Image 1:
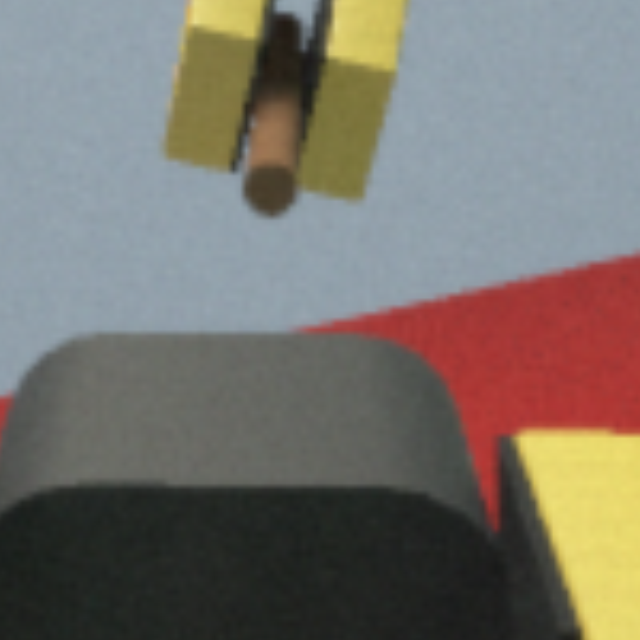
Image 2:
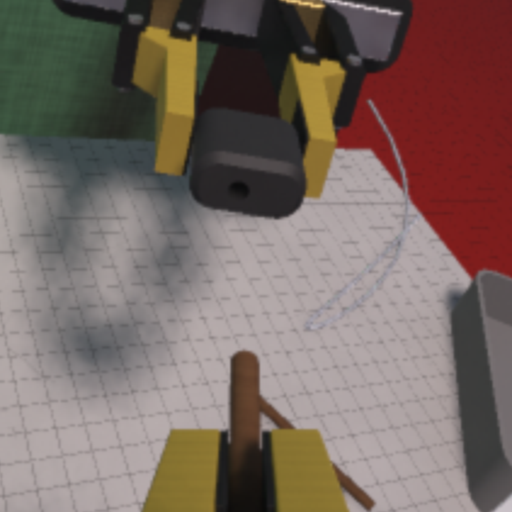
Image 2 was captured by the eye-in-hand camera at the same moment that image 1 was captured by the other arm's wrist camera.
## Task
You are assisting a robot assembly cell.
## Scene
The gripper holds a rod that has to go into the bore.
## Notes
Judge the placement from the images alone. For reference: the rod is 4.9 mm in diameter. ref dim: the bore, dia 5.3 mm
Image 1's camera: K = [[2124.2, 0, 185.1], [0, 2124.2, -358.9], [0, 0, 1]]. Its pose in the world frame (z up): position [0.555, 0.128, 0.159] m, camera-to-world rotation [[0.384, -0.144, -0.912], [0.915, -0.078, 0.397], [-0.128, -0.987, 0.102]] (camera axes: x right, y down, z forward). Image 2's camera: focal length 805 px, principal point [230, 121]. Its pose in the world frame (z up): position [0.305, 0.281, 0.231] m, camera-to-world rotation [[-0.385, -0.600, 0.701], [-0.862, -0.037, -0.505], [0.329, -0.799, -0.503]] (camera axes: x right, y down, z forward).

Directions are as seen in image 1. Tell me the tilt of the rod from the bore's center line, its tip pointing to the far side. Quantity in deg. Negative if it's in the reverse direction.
1.9
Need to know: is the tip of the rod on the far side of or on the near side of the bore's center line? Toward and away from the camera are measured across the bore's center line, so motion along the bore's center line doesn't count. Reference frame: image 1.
Near side
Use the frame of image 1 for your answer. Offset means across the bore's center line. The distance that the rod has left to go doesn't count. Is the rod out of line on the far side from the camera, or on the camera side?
On the camera side, 1.6 mm.
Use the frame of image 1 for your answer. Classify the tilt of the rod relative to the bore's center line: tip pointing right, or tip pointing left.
Left
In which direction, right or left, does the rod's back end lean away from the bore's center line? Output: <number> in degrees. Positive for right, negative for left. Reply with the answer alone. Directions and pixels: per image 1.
2.6
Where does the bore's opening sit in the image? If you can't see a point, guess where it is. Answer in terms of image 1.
[271, 460]
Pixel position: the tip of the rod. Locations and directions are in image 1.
[270, 189]
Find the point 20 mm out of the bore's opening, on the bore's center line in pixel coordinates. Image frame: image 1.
[266, 352]
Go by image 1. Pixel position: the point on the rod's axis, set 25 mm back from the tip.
[277, 117]
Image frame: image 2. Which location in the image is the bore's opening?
[238, 191]
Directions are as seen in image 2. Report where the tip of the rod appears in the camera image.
[244, 361]
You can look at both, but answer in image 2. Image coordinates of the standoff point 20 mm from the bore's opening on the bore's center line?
[241, 239]
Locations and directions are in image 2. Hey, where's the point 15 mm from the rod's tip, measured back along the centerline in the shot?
[244, 427]
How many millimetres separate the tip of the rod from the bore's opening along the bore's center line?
58.8 mm
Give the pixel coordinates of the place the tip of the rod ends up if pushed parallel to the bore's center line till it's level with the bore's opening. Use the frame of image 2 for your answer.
[235, 184]
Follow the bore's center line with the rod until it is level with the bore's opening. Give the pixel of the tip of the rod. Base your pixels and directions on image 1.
[287, 434]
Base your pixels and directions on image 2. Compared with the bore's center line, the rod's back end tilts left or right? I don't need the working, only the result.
Left
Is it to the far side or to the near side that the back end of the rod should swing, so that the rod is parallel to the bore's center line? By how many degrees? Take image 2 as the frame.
2.6 degrees to the far side
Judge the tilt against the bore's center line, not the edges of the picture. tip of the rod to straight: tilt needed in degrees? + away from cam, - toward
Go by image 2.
-2.6°
